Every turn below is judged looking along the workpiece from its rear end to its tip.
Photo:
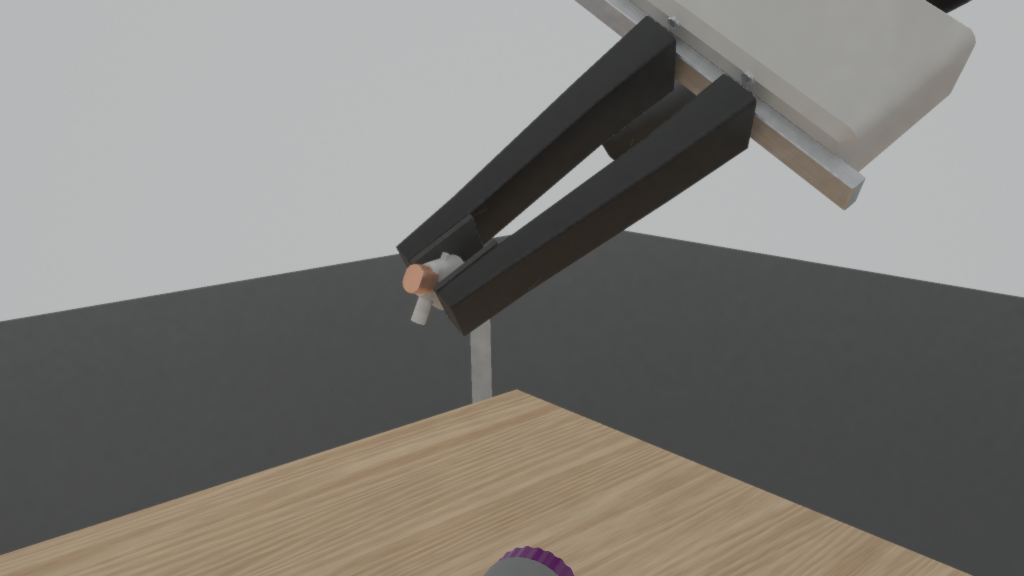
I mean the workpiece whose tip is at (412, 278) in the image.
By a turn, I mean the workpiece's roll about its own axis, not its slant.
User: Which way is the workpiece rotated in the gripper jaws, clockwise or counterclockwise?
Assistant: clockwise
